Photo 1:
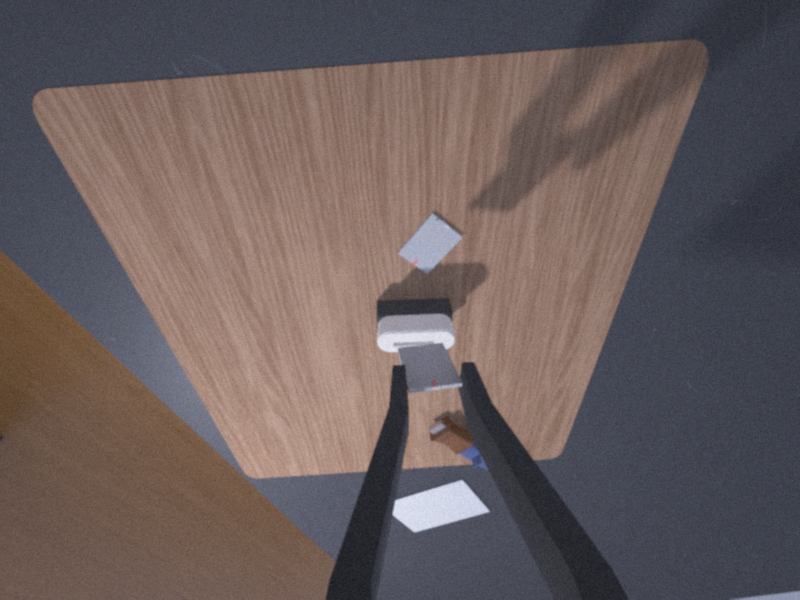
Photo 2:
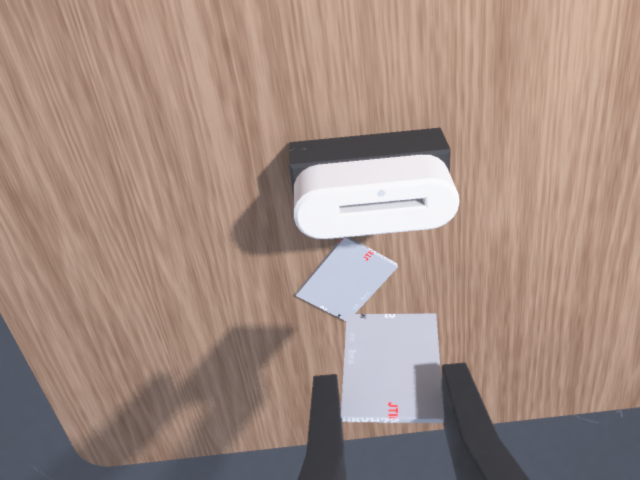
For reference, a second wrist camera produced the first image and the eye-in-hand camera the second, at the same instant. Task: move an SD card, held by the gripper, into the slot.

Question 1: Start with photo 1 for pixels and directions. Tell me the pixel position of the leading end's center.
(420, 346)
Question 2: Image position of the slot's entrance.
(414, 344)
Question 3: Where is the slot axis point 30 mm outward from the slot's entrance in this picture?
(418, 382)
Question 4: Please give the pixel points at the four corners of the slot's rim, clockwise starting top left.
(393, 343), (434, 341), (434, 344), (394, 346)
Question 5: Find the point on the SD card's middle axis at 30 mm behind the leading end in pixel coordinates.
(434, 385)
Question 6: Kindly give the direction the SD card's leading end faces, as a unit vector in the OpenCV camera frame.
[-0.15, -0.43, 0.89]
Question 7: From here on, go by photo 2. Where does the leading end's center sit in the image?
(391, 315)
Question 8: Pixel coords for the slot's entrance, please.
(382, 206)
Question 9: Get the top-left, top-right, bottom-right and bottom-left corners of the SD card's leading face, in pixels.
(346, 313), (436, 313), (435, 318), (347, 318)
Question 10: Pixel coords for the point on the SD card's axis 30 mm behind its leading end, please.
(392, 413)
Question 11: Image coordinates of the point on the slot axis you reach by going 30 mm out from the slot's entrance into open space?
(396, 269)
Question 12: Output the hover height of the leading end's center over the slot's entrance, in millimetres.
24 mm
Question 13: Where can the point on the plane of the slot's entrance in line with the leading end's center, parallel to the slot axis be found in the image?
(381, 263)
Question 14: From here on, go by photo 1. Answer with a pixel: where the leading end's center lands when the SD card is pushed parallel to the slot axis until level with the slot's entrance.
(416, 318)
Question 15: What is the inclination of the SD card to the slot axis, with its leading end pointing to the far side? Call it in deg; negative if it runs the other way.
8
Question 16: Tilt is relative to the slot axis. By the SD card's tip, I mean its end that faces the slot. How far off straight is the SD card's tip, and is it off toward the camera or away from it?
8°, away from the camera
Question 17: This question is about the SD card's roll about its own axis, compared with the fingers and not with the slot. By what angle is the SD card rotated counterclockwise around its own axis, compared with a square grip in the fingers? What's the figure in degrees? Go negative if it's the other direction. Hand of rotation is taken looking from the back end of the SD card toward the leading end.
1
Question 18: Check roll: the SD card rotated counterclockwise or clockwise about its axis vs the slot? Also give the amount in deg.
0 degrees
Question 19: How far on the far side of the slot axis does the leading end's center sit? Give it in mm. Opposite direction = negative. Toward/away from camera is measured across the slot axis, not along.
-20
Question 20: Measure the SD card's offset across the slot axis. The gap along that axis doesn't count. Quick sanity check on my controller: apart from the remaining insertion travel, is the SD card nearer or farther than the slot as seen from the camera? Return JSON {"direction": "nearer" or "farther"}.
{"direction": "nearer"}
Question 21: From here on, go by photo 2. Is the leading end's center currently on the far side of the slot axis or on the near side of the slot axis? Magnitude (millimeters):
Far side, 20 mm
